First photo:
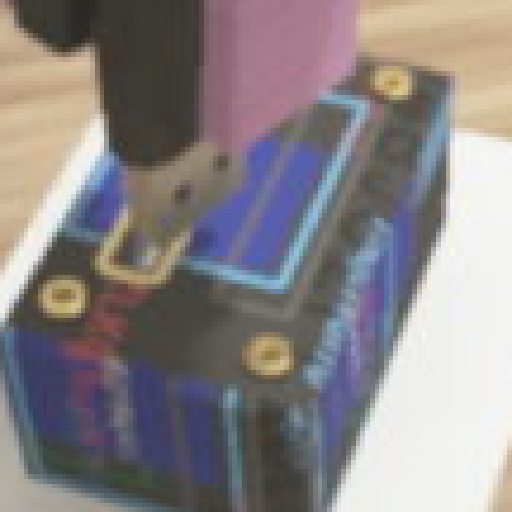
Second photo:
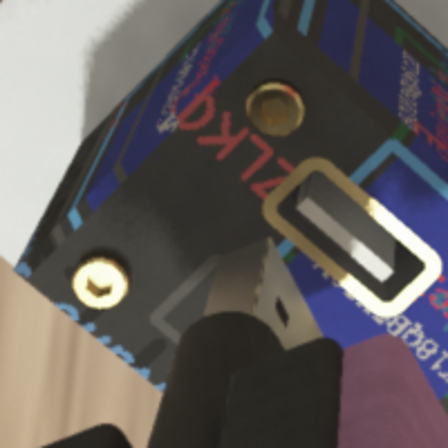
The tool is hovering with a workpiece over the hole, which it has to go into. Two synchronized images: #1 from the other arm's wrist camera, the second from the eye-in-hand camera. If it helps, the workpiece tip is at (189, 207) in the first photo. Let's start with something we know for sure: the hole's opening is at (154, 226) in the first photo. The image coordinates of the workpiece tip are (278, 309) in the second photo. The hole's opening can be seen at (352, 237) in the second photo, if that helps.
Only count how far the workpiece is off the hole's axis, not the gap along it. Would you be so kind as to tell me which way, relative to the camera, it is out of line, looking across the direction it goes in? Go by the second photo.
Away from the camera
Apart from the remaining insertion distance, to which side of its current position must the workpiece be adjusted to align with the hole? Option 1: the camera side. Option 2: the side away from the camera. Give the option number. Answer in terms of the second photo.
1
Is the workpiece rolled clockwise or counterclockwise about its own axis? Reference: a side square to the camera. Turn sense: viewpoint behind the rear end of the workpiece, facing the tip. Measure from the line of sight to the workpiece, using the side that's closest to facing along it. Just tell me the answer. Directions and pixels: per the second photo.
counterclockwise
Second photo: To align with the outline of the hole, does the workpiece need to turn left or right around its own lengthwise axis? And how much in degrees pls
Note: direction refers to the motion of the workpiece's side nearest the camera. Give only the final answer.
left, 22°
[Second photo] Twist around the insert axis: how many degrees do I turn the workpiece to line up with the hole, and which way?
22°, counterclockwise
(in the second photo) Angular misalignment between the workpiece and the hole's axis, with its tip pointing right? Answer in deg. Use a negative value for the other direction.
0
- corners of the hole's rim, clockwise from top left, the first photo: (154, 177), (201, 189), (153, 278), (105, 265)
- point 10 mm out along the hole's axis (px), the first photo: (145, 157)
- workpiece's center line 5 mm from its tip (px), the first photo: (185, 171)
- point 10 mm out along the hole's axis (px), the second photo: (343, 305)
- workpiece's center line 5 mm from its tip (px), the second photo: (271, 347)
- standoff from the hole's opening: 7.0 mm
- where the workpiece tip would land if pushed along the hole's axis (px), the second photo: (288, 262)
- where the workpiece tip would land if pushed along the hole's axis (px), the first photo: (194, 255)
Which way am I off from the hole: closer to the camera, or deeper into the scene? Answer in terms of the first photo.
Closer to the camera.
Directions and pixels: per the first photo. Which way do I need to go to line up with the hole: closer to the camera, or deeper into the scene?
Deeper into the scene.
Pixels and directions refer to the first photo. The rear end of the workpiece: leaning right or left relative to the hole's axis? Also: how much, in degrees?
0°
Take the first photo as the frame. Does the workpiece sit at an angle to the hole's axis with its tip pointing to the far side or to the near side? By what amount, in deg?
0°
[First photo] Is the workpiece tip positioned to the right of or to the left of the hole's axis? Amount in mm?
right, 3.6 mm
